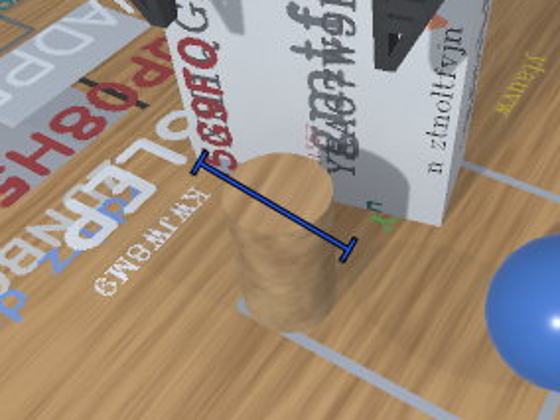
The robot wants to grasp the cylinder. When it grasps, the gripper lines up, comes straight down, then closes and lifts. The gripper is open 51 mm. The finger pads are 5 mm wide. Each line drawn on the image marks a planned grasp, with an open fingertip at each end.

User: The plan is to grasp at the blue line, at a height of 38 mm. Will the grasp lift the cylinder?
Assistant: Yes.
